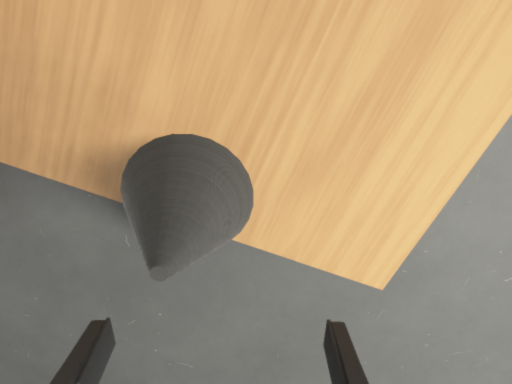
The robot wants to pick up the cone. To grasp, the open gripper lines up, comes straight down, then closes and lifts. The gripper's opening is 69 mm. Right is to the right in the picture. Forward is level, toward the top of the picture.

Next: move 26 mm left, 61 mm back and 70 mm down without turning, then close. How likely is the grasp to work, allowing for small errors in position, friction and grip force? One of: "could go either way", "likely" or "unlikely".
unlikely

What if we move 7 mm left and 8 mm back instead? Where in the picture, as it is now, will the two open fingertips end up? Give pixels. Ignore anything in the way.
(97, 347) and (303, 348)

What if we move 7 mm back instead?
(117, 345) and (323, 346)

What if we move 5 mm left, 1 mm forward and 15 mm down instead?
(114, 294) and (304, 296)

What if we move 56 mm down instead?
(156, 234) and (302, 236)

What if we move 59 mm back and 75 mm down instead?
(177, 300) and (292, 301)
